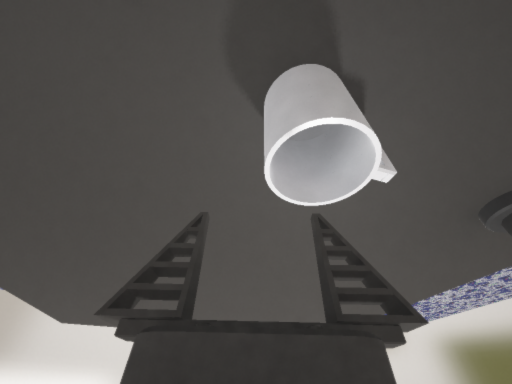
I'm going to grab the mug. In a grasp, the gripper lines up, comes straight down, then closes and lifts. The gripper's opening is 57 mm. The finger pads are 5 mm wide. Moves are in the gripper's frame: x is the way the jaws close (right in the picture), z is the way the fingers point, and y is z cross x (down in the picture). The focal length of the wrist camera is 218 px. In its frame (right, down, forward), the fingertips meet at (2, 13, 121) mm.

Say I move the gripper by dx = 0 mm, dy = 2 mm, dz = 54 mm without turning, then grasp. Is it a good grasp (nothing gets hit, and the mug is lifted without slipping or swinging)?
Yes.

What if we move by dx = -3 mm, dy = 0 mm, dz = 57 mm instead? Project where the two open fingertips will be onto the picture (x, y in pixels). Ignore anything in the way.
(218, 152) and (295, 153)

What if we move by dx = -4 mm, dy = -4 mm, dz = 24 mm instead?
(207, 180) and (299, 181)

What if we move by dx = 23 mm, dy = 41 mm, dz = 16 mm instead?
(252, 231) and (329, 232)

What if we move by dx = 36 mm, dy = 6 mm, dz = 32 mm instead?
(271, 182) and (356, 183)

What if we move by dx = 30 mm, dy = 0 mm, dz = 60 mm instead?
(263, 150) and (340, 151)

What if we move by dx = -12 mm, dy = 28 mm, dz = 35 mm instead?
(206, 200) and (281, 201)

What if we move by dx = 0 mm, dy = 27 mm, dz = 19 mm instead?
(219, 216) and (300, 217)

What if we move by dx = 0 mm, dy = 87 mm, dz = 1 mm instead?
(225, 275) and (292, 276)
